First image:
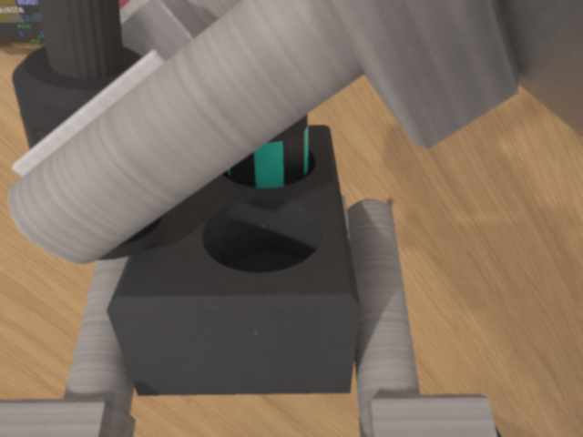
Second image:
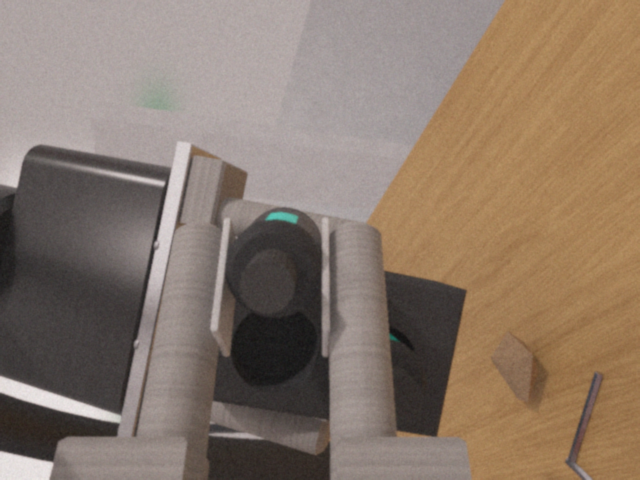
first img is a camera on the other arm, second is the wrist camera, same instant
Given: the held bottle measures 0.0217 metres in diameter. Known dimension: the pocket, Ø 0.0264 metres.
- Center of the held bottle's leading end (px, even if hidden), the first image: [110, 228]
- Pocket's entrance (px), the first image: [262, 231]
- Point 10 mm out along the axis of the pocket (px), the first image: [260, 193]
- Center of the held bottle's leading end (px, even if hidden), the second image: [284, 243]
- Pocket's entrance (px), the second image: [275, 349]
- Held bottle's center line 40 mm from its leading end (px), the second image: [270, 277]
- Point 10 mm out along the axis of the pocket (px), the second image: [276, 357]
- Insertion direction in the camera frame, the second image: [-0.11, -0.02, 0.99]
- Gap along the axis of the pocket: 4.3 mm
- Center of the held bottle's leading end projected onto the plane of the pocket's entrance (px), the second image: [284, 243]
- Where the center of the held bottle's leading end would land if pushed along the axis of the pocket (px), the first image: [115, 244]

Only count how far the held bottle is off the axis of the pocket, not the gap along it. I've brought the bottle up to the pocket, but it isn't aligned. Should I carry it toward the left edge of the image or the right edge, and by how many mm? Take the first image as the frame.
The right edge, 31.0 mm

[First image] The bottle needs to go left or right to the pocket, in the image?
Right

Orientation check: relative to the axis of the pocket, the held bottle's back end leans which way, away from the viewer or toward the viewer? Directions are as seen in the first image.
Toward

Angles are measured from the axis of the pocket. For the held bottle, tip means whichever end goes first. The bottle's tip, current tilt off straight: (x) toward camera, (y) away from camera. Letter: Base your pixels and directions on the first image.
y

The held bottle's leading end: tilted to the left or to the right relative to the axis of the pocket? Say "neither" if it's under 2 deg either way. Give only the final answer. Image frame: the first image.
Left

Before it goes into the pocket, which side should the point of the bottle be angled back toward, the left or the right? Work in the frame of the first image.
It should be angled back toward the right.
